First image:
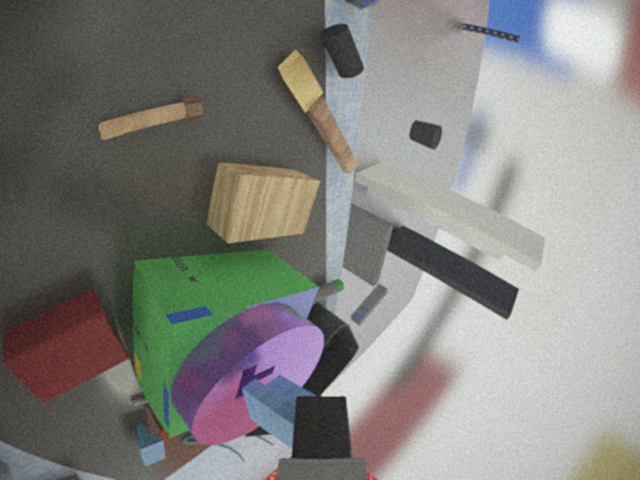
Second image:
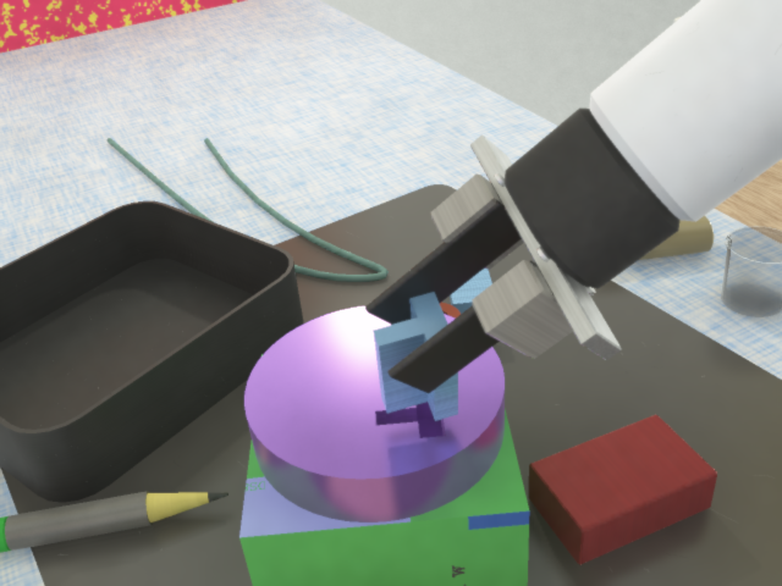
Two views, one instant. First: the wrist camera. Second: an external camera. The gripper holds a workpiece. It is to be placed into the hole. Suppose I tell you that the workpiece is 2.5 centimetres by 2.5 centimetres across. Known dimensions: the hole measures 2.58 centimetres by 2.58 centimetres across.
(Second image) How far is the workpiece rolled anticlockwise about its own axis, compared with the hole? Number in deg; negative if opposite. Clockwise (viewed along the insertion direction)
13
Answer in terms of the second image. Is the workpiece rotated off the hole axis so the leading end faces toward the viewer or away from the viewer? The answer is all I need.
Away
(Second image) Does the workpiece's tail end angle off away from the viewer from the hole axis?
No
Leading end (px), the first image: (264, 391)
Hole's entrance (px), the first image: (257, 377)
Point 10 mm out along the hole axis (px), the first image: (269, 389)
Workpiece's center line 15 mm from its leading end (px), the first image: (285, 405)
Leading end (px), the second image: (415, 396)
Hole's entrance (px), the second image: (408, 415)
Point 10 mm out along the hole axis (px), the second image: (407, 395)
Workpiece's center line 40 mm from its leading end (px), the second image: (411, 334)
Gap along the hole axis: 9 mm
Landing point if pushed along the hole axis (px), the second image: (417, 414)
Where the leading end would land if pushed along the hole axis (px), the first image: (252, 379)
